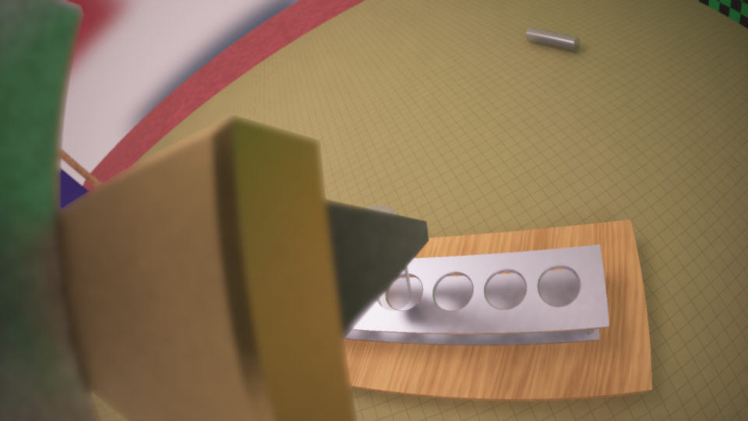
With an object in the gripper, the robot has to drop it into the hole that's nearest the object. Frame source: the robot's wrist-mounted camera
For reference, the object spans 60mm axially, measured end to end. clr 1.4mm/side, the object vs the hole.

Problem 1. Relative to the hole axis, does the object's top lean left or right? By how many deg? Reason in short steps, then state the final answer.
Leading end at (393, 295)
10 mm back along its center line: (391, 286)
If it were straight, that would be at (386, 287)
The difference has a component of 5.3 px right
At about 1.97 px/mm, that's 5.3 / 1.97 = 2.7 mm
Its top leans asin(2.7 / 10) = 16° that way, so its leading end points left
Answer: Right, 16 degrees
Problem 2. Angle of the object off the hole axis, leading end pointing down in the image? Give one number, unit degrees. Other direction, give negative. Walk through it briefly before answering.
Leading end at (393, 295)
10 mm back along its center line: (391, 286)
If it were straight, that would be at (386, 287)
The difference has a component of 0.7 px up in the image
At about 1.9 px/mm, that's 0.7 / 1.9 = 0.4 mm
Its top leans asin(0.4 / 10) = 2° that way, so its leading end points down in the image
Answer: 2
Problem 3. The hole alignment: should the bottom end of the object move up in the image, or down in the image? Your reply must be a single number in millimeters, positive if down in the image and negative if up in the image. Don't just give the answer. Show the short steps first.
Leading end at (393, 295), hole at (403, 291)
Gap along the axis ≈ 12.6 mm
Pushed straight in, it lands at (402, 303)
Its miss has a component of 11.2 px down in the image
Scale that way ≈ 1.72 px/mm
Offset = 11.2 / 1.72 = 6.5 mm
Answer: -6.5
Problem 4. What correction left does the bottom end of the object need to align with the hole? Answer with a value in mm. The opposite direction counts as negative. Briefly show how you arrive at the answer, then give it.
Leading end at (393, 295), hole at (403, 291)
Gap along the axis ≈ 12.6 mm
Pushed straight in, it lands at (402, 303)
Its miss has a component of 1.6 px left
Scale that way ≈ 1.78 px/mm
Offset = 1.6 / 1.78 = 0.9 mm
Answer: -0.9
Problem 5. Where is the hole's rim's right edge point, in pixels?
(422, 288)
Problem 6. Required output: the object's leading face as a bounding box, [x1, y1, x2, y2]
[377, 280, 410, 309]
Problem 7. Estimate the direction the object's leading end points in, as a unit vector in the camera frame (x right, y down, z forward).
[0.15, 0.62, 0.77]
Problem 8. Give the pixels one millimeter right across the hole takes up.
1.8
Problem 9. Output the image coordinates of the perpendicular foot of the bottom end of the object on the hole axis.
(395, 283)
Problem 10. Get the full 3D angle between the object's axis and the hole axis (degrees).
16 degrees
